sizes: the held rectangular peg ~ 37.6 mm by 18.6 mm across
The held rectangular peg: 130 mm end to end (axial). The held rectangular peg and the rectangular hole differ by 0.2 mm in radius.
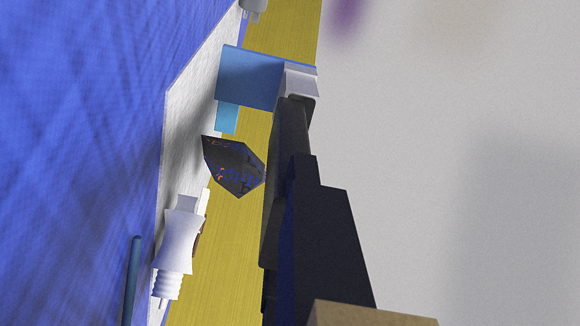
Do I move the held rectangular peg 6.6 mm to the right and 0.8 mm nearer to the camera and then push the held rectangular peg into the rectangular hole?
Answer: Yes. It's already straight, so go ahead.
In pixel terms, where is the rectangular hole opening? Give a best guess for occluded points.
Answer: (295, 122)
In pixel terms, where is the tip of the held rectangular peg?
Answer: (286, 123)
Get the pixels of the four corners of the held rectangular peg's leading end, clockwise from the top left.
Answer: (278, 95), (305, 101), (293, 149), (267, 144)
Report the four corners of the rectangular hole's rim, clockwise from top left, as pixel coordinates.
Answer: (288, 93), (315, 100), (301, 148), (276, 143)
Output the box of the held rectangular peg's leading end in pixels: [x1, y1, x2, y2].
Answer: [267, 95, 305, 149]
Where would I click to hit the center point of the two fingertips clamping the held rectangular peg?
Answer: (289, 212)
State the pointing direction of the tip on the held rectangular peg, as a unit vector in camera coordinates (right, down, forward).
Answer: [-0.03, -0.45, 0.89]
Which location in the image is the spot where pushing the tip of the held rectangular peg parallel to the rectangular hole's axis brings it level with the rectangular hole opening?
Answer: (286, 123)
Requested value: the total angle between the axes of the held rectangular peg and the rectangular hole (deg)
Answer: 0.9°
